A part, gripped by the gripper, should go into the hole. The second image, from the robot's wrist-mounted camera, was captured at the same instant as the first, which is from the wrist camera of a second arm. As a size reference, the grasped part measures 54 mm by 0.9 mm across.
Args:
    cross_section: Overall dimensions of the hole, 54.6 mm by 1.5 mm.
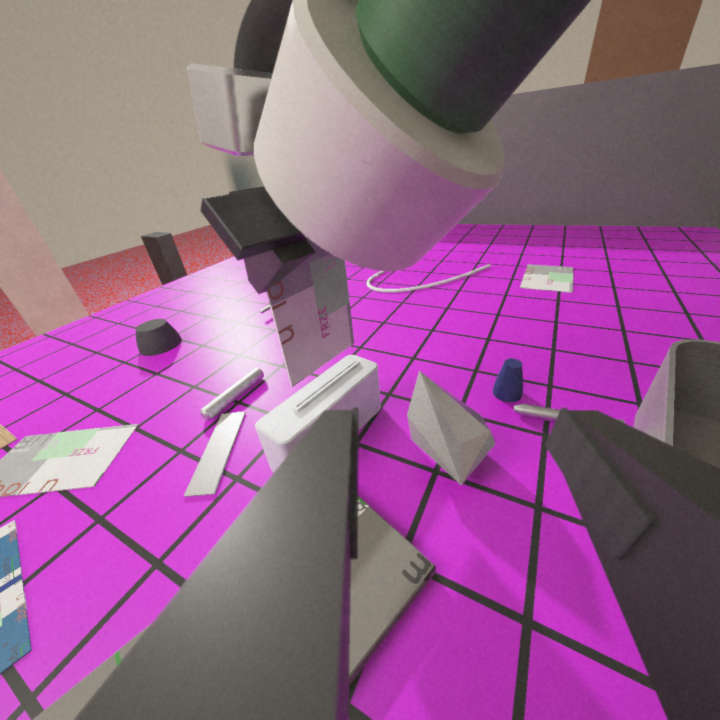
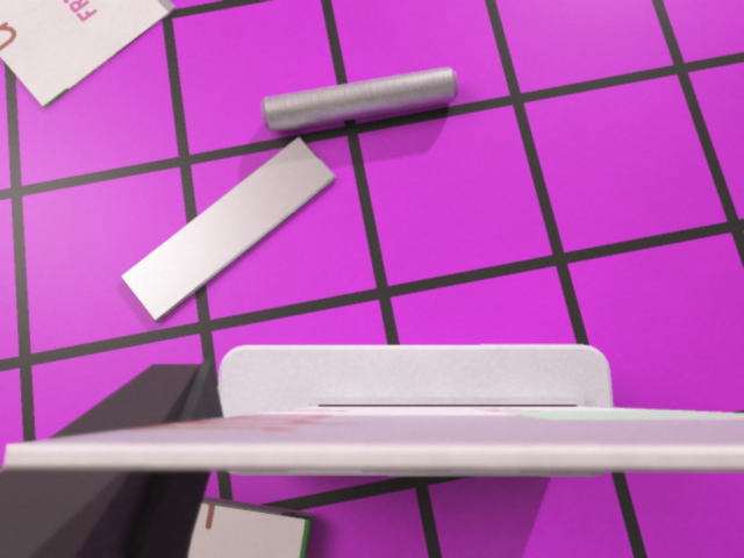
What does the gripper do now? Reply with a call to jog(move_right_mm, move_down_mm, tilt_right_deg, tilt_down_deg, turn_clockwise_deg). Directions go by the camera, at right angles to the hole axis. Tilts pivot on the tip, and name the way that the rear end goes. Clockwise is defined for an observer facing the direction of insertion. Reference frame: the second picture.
jog(0.0, 0.0, 0, 0, 0)
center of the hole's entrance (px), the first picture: [328, 382]
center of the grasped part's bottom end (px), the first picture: [325, 363]
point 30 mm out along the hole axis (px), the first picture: [321, 340]
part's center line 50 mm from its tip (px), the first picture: [311, 284]
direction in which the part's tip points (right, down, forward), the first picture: [0.09, 0.83, 0.56]
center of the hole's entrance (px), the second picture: [447, 408]
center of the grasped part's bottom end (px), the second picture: [455, 409]
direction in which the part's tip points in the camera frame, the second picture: [0.03, 0.21, 0.98]
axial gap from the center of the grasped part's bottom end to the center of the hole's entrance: 14.1 mm
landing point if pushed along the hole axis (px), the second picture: [447, 408]
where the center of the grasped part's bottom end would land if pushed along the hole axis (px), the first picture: [328, 382]
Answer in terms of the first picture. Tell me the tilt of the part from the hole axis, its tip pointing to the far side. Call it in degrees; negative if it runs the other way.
0
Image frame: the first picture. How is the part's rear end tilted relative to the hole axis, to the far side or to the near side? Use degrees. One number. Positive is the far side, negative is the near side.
0
